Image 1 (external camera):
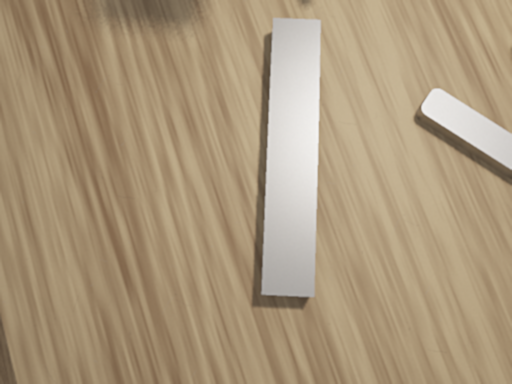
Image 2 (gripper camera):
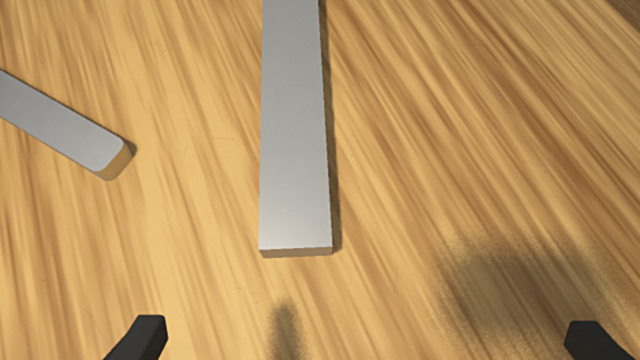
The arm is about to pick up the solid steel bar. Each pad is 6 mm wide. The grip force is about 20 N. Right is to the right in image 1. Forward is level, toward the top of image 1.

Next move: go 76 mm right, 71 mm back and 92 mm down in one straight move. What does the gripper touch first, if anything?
The solid steel bar
